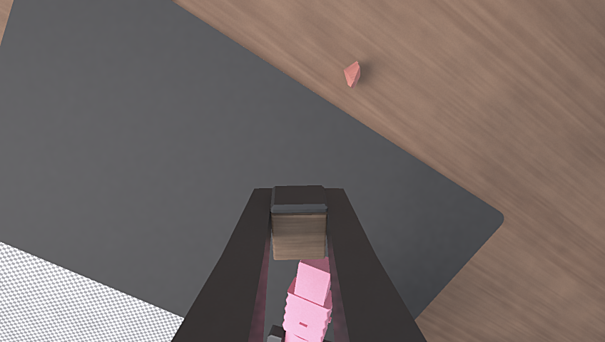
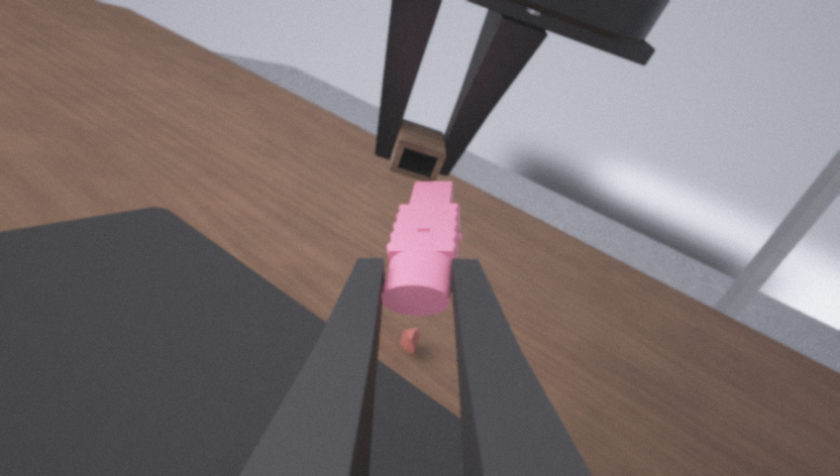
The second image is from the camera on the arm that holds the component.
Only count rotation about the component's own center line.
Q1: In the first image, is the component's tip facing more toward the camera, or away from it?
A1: Toward
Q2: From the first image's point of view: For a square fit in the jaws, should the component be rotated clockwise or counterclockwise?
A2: Counterclockwise
